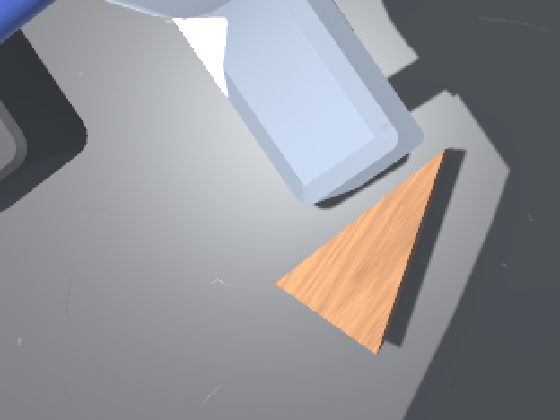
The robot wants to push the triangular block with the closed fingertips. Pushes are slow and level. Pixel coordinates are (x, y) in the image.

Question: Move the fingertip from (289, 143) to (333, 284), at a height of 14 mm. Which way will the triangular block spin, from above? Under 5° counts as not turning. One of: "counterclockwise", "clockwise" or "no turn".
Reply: counterclockwise

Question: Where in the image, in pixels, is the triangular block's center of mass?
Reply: (370, 258)

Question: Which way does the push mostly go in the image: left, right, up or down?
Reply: down
